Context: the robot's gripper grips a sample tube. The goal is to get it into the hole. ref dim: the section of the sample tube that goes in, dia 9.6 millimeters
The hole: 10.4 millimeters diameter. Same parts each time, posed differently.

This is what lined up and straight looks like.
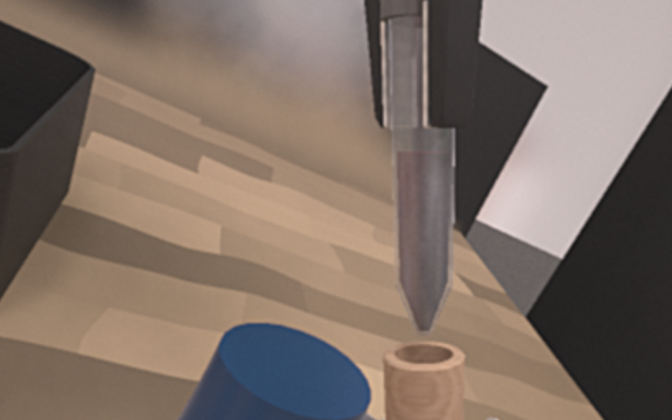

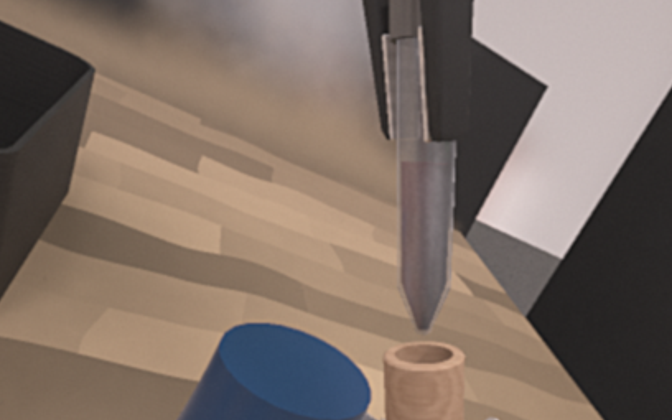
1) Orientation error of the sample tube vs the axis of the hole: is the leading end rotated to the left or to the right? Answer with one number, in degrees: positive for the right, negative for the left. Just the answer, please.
-1

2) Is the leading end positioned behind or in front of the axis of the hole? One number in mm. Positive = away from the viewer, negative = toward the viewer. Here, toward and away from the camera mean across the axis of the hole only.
6

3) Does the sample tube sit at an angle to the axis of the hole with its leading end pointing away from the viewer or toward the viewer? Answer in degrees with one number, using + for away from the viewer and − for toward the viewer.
-2

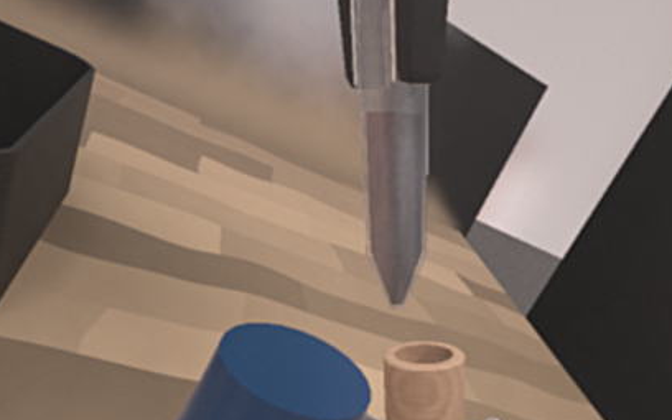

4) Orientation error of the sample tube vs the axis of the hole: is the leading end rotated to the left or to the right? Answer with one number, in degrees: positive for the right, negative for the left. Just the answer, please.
0

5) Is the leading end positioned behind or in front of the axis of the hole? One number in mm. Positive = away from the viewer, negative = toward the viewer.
-3

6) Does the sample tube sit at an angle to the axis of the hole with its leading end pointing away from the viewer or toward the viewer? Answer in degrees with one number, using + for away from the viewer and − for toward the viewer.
1

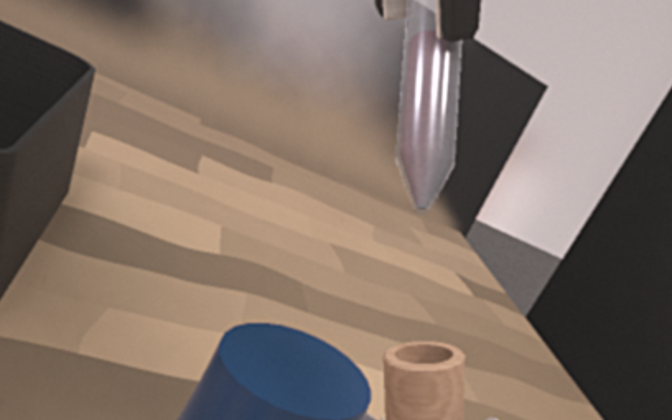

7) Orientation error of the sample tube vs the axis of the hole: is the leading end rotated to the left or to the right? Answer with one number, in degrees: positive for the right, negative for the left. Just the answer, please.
-4

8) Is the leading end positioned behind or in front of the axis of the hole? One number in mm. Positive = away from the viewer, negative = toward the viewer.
0

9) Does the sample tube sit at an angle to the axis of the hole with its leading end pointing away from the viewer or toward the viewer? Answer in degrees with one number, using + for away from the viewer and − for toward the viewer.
-33

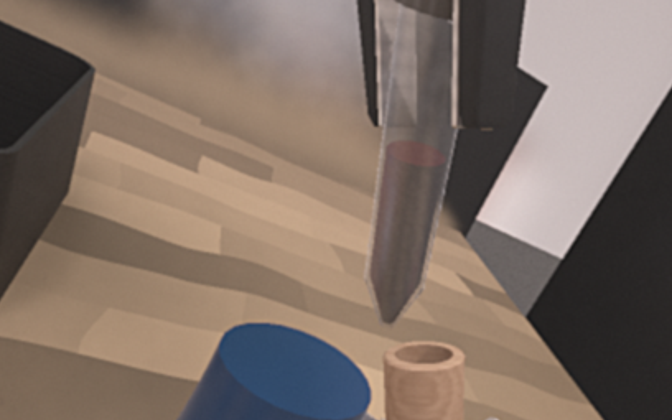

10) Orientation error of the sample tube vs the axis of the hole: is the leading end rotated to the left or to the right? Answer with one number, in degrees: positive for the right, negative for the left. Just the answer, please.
-10

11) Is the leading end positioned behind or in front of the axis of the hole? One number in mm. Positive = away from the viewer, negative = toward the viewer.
-2

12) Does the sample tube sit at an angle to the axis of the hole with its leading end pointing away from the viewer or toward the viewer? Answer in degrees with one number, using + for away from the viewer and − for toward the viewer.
20

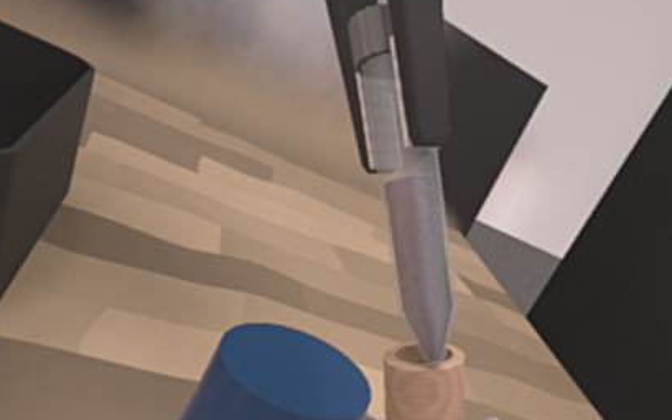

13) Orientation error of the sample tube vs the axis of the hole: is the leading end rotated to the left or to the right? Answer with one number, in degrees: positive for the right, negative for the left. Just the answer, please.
8

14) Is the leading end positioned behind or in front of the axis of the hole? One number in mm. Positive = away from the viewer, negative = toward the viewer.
-7

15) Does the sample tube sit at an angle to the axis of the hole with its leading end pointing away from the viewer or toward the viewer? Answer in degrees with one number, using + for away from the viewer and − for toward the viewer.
-15

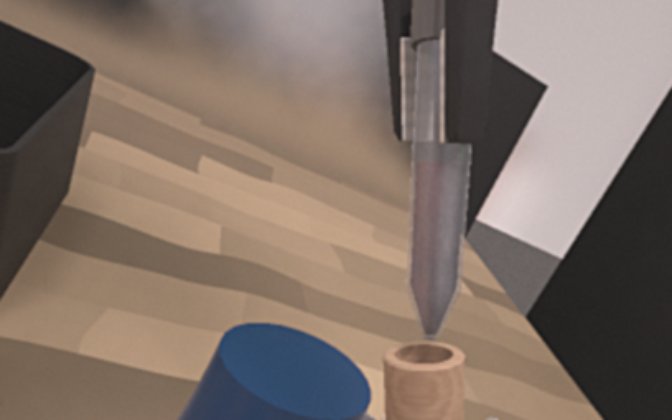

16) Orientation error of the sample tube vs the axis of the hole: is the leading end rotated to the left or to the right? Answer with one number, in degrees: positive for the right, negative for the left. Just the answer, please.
-3

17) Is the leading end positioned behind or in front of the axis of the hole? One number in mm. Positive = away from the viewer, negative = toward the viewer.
3

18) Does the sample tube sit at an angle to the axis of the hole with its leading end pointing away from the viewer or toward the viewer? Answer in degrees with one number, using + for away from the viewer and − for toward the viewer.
-8

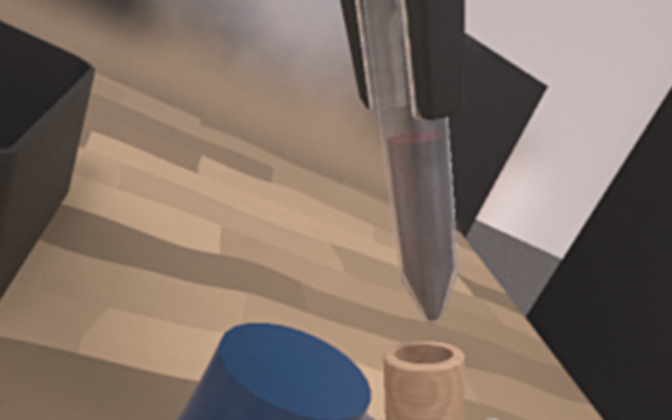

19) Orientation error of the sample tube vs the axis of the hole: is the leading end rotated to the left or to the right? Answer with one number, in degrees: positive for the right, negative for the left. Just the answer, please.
5

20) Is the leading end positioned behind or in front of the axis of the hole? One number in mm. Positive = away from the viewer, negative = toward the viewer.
-2

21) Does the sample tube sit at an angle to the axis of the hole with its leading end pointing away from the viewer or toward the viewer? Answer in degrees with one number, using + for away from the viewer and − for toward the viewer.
9
